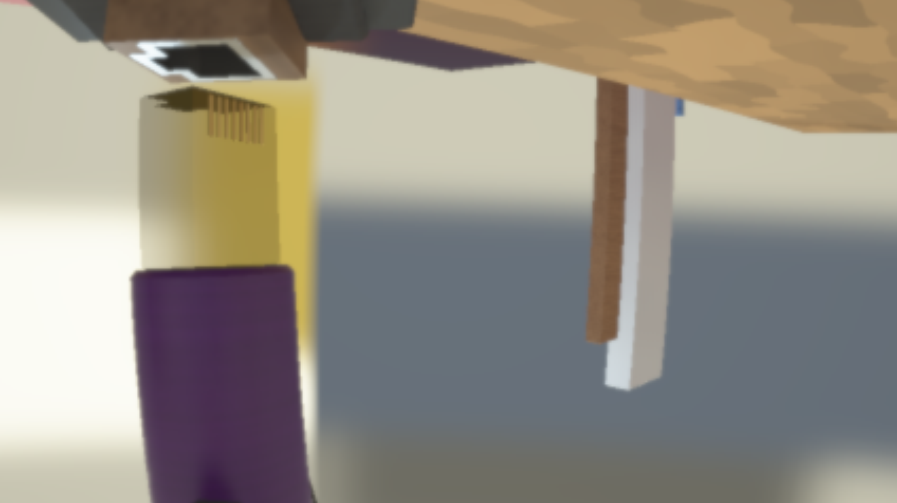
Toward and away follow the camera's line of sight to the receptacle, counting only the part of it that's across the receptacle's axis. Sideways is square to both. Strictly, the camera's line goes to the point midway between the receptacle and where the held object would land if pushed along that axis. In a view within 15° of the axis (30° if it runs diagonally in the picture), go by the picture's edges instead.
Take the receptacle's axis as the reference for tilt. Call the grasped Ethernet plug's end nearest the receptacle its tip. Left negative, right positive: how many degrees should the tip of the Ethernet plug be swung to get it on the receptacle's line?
3°
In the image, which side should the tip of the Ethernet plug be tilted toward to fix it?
Right
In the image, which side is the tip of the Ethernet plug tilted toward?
Left
